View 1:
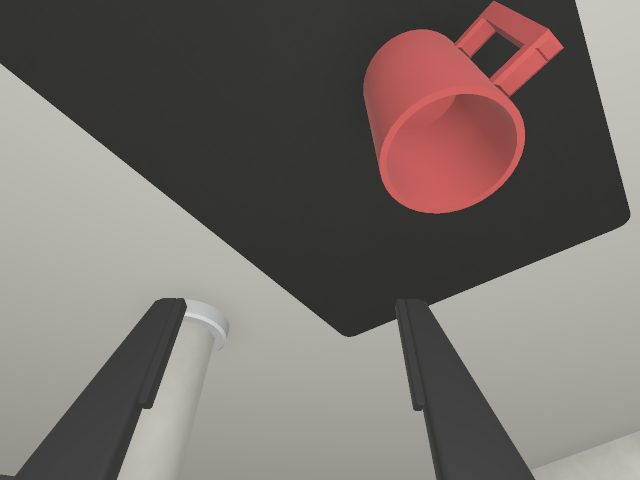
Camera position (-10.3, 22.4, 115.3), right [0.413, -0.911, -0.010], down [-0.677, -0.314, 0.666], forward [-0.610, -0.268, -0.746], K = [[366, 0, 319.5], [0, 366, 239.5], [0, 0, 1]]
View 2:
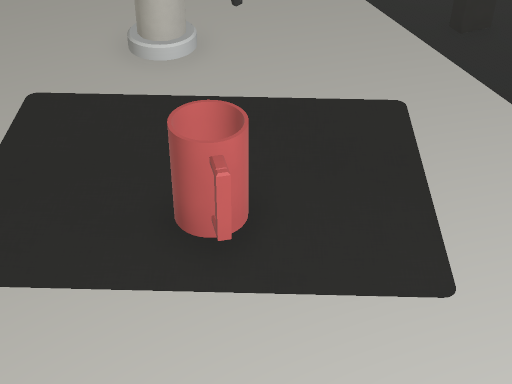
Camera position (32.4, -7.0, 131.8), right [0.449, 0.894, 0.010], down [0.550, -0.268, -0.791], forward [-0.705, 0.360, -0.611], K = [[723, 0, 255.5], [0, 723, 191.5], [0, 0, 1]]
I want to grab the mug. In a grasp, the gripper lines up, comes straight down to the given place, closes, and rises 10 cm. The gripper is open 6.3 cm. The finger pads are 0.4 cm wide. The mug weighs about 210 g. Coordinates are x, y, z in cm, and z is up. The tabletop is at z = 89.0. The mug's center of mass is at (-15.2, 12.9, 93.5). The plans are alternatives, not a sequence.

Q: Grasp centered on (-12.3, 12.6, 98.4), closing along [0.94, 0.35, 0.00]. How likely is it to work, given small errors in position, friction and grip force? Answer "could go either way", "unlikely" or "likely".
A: likely

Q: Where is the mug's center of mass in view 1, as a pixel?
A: (434, 102)

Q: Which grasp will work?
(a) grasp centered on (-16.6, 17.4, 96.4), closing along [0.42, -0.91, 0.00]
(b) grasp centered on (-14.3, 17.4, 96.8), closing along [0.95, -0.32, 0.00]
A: (a)

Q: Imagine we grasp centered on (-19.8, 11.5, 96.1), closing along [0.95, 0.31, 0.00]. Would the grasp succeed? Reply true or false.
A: true

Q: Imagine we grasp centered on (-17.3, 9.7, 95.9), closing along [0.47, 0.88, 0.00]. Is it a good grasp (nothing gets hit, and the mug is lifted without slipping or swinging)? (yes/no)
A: yes

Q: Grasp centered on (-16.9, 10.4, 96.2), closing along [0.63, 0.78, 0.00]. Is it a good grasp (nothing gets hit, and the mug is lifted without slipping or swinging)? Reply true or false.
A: true

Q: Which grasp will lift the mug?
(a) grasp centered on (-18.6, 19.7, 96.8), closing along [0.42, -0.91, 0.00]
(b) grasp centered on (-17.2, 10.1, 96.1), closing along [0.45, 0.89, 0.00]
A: (b)
